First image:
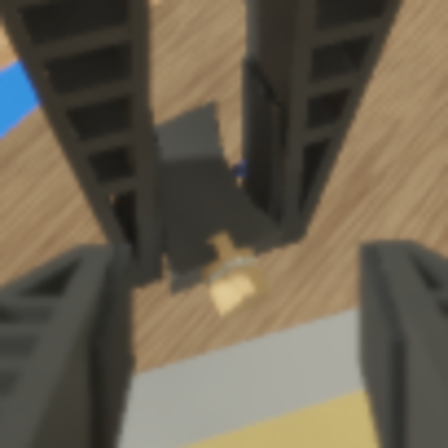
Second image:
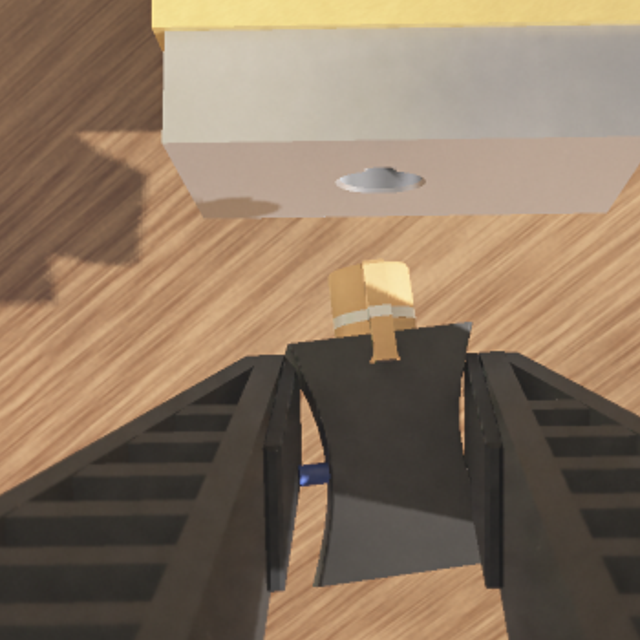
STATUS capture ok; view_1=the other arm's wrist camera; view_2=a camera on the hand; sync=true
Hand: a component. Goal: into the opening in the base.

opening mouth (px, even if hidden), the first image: (258,366)
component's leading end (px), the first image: (247,305)
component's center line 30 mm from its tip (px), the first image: (167,143)
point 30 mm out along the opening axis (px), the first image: (197,191)
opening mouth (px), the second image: (380,182)
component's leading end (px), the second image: (367,270)
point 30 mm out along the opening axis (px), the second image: (385,460)
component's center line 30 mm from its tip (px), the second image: (406,553)
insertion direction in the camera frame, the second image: [-0.01, -0.97, 0.24]
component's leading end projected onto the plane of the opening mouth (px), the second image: (366,183)
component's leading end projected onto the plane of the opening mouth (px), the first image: (267,364)

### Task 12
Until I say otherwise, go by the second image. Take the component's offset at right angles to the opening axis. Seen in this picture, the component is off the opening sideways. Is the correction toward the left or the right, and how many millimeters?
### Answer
Toward the right, 1.6 mm

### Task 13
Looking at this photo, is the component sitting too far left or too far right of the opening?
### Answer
It's sitting too far left.

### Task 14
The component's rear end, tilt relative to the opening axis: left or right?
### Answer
right

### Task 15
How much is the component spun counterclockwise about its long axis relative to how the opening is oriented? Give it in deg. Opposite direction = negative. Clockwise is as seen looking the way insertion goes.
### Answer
-6
